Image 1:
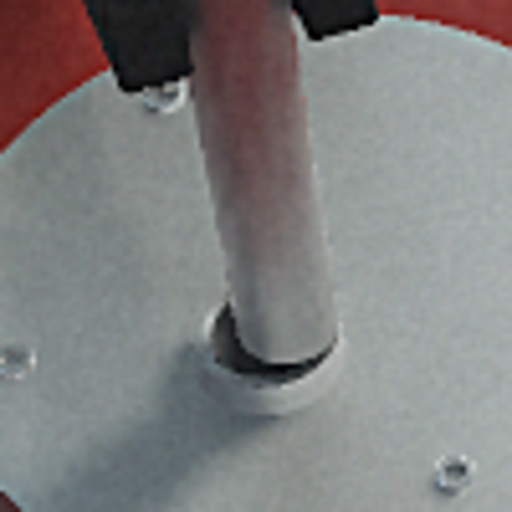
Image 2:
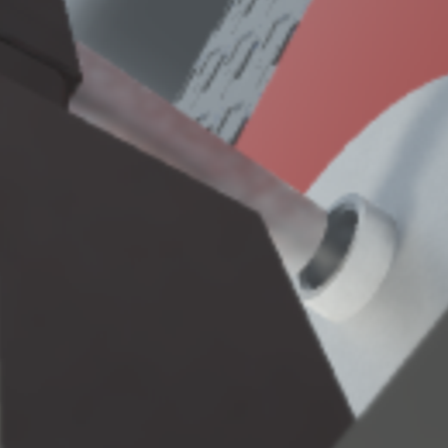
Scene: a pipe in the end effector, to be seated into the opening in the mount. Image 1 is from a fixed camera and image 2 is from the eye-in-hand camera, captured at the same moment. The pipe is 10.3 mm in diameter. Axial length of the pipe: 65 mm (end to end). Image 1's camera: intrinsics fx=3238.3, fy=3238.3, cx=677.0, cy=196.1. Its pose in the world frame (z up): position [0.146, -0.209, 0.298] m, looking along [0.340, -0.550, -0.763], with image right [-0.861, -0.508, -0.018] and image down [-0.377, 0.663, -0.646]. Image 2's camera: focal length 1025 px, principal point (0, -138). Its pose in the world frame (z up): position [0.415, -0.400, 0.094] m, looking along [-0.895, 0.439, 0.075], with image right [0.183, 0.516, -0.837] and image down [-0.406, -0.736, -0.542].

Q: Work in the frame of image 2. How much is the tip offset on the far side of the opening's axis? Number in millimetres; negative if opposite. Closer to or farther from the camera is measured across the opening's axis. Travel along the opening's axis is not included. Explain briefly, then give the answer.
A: Image 2: tip at (304, 243), opening at (327, 245)
Image 1: tip at (288, 322), opening at (265, 327)
Let g be the gap along the axis, d the offset away from image 2's camera, and s the offset downward in image 2
s ≈ 1.4 mm
In image 2 it looks 2.5 mm out along the axis: 0.94 g + 0.35 d = 2.5
In image 1 it looks 0.1 mm out along the axis: 0.63 g - 0.69 d + 0.37 s = 0.1
Solving: g = 1.8 mm, d = 2.3 mm
=> 2.3
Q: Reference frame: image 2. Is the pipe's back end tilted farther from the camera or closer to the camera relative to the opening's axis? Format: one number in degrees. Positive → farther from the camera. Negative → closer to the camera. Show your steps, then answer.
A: If it were straight, the pipe would be seen about 70° from end-on
It's seen about 72° from end-on
Its back end leans 72 - 70 = 2° farther from the camera, so its tip points closer to the camera
=> 2
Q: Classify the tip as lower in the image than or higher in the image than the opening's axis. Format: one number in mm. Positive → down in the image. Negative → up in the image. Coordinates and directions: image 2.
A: 1.4
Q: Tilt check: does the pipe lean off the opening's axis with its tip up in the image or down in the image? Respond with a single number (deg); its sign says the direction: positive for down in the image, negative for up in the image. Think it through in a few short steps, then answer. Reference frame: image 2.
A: Tip at (304, 243)
30 mm back along its center line: (109, 109)
If it were straight, that would be at (107, 112)
The difference has a component of 3.9 px up in the image
At about 7.68 px/mm, that's 3.9 / 7.68 = 0.5 mm
Its back end leans asin(0.5 / 30) = 1° that way, so its tip points down in the image
=> 1
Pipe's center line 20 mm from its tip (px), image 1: (266, 197)
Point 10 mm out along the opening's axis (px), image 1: (253, 264)
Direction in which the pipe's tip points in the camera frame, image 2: [0.83, 0.55, -0.11]
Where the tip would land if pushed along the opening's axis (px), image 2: (316, 251)
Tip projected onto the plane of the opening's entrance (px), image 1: (290, 333)
